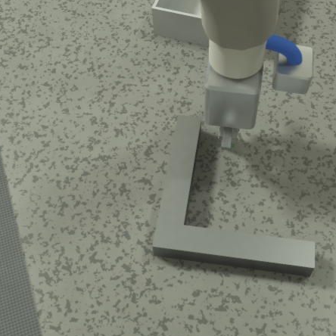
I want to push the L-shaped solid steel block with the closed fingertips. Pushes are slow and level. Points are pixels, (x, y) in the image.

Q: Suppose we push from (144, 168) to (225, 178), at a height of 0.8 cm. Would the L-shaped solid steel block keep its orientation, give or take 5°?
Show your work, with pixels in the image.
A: In the image, it goes mostly right.
The center of mass is at (207, 211).
The push's line passes above the center of mass.
Pushing right, above the center of mass, turns it clockwise.
Answer: No
